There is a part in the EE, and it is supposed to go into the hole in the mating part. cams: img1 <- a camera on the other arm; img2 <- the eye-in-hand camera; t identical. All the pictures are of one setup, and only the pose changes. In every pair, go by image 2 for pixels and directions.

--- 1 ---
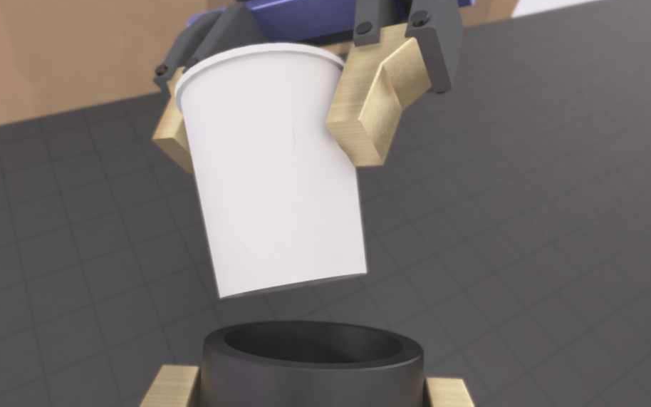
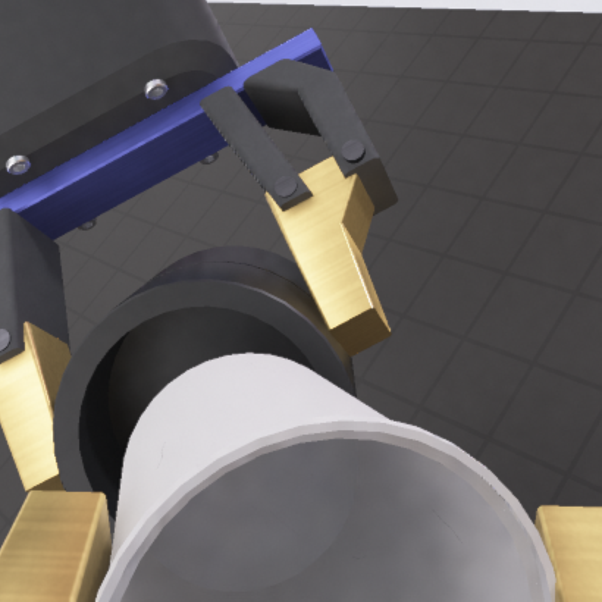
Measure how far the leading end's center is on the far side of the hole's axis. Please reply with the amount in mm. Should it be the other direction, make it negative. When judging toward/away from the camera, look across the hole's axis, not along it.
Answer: 0.0
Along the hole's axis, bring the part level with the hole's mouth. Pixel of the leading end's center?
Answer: (251, 449)
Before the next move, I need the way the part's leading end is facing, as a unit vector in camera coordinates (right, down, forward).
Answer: [-0.21, -0.03, 0.98]

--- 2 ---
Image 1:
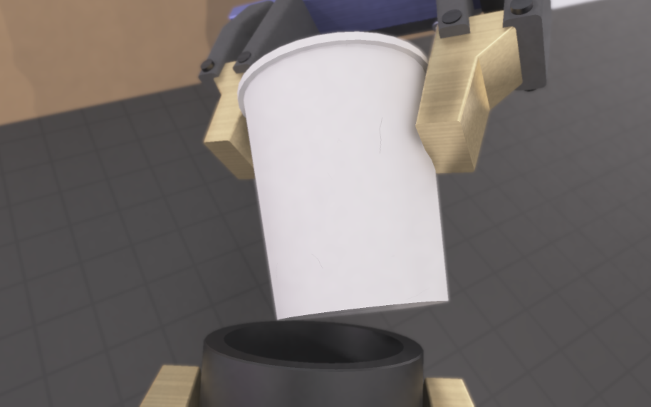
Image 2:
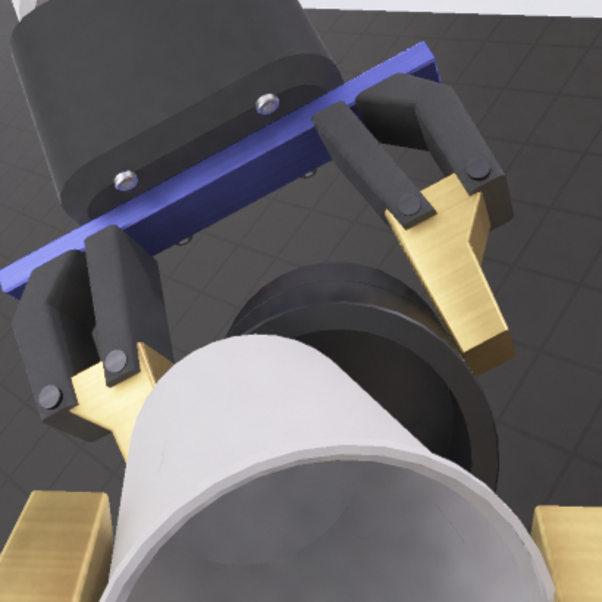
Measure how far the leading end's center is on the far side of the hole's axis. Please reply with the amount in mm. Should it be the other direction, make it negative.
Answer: -2.7
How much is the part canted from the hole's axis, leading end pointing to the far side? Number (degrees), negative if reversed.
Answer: -4
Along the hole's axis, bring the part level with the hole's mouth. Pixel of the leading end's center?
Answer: (255, 435)
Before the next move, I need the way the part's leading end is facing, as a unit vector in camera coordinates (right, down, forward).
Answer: [-0.19, -0.12, 0.98]

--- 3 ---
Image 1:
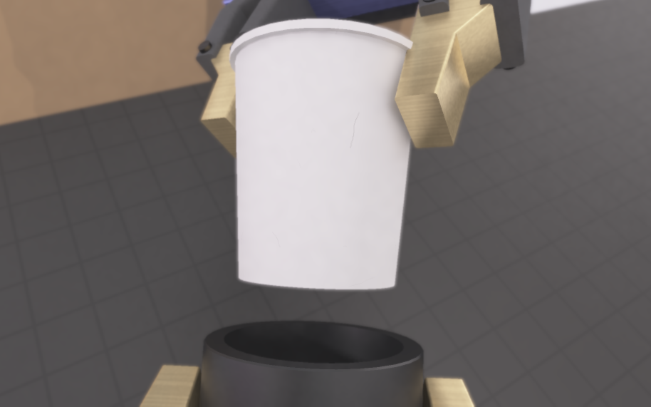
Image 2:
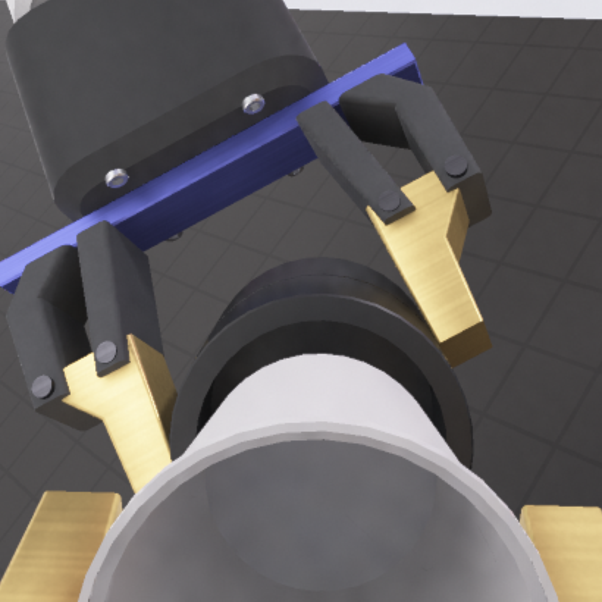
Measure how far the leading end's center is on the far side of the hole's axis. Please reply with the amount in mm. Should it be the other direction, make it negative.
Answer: 0.0
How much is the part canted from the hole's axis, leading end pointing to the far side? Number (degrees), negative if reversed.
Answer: 0
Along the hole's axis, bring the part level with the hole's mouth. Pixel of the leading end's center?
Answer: (320, 445)
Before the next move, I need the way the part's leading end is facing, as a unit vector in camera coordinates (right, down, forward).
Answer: [0.04, -0.02, 1.00]
